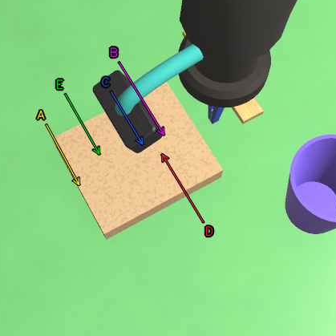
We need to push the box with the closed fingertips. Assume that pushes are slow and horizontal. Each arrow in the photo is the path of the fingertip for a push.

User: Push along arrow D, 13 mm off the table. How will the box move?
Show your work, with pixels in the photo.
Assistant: The push goes from [203, 222] to [162, 154].
In the photo, it goes mostly up.
The center of mass is at [137, 157].
The push's line passes right of the center of mass.
Pushing up, right of the center of mass, turns it counterclockwise.
Answer: It slides, and turns counterclockwise by about 15° (seen from above).
